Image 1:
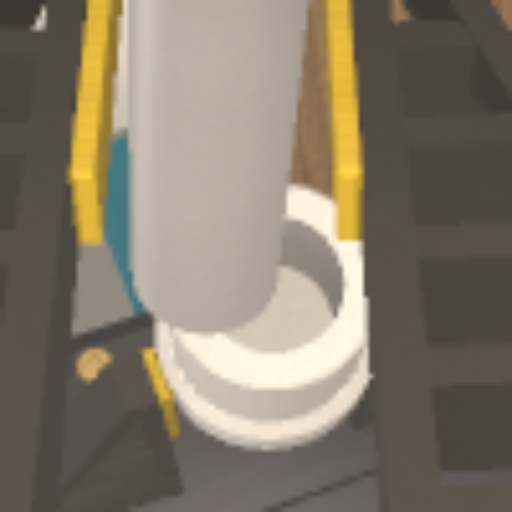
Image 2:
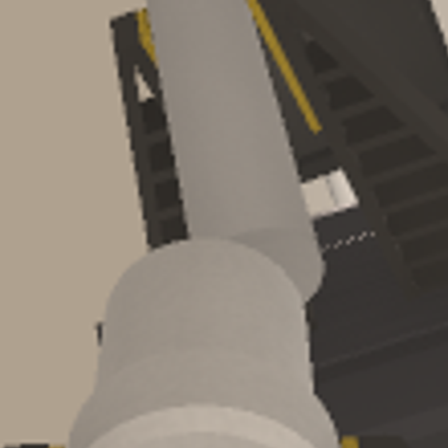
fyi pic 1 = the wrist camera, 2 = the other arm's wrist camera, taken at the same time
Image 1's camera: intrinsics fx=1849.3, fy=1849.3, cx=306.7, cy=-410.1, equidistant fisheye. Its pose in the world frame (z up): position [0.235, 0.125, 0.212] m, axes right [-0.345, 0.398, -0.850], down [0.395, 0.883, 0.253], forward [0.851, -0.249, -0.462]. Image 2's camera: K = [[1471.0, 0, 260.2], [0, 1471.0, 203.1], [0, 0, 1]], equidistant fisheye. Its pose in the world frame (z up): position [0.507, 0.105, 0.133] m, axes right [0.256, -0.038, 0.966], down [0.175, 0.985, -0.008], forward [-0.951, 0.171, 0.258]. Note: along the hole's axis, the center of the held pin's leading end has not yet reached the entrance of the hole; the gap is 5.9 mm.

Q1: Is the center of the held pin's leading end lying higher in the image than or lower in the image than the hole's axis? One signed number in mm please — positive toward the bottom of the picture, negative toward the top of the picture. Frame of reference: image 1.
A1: 0
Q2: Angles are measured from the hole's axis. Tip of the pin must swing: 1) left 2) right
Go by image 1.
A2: 2
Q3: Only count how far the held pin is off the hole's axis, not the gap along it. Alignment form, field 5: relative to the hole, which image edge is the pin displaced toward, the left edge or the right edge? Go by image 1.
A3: Left edge
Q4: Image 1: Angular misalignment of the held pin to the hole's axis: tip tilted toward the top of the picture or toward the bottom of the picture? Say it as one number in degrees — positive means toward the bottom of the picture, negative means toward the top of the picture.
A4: 16.1
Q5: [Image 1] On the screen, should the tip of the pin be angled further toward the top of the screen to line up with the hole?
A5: Yes
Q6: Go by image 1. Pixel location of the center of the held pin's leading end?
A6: [205, 270]
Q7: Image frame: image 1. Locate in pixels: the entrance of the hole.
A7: [272, 283]
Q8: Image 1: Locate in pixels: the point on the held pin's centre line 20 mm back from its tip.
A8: [211, 137]
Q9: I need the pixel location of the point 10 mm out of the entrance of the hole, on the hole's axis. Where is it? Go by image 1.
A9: [275, 257]
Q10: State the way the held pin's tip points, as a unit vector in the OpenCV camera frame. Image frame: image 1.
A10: [-0.07, 0.76, 0.64]
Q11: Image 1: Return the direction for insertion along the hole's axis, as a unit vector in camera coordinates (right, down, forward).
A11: [-0.04, 0.56, 0.83]
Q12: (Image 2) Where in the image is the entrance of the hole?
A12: [205, 326]
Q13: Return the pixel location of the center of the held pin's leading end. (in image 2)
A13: [261, 276]
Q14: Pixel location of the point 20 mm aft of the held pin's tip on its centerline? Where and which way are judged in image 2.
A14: [230, 145]
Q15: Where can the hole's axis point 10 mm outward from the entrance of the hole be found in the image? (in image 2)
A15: [205, 273]
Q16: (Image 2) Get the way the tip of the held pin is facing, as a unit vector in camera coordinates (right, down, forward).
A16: [0.16, 0.63, -0.76]
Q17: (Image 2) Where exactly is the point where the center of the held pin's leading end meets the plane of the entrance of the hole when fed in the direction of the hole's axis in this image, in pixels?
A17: [263, 308]
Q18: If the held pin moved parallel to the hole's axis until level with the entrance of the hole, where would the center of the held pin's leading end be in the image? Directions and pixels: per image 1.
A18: [206, 285]
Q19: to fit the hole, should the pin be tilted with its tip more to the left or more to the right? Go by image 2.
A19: left
